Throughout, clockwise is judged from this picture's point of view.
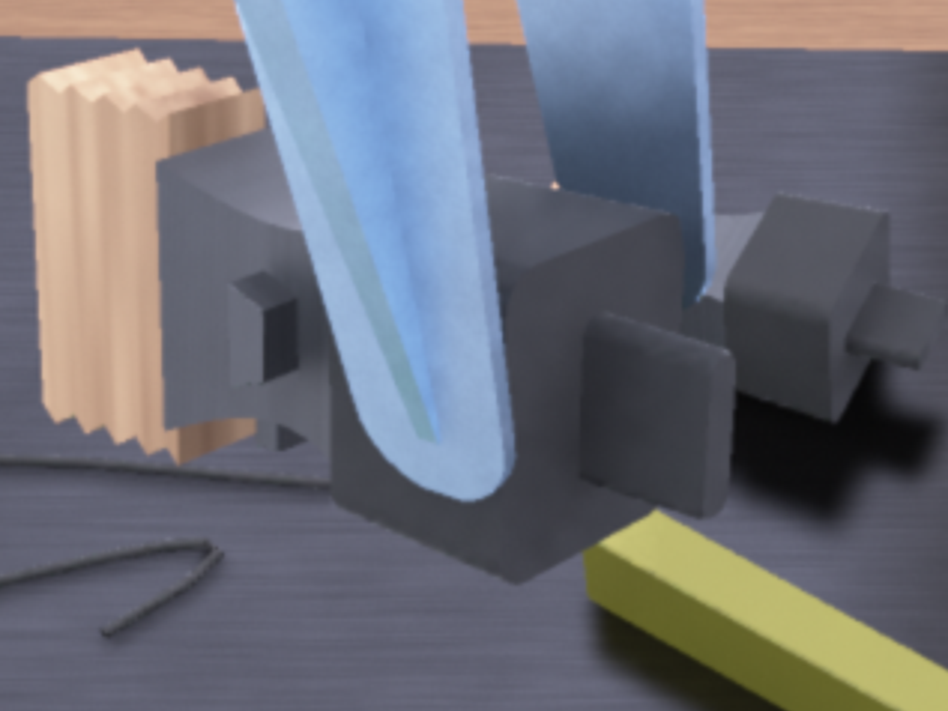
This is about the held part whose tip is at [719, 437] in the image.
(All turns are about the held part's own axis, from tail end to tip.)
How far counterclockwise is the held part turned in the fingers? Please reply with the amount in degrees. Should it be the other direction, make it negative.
-17
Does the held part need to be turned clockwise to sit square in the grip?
no
